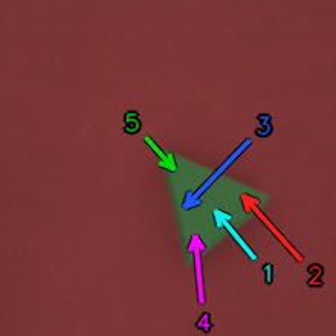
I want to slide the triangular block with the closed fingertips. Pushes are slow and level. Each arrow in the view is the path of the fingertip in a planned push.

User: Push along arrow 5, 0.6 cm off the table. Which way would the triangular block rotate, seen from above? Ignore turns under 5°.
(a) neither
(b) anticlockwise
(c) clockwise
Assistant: a
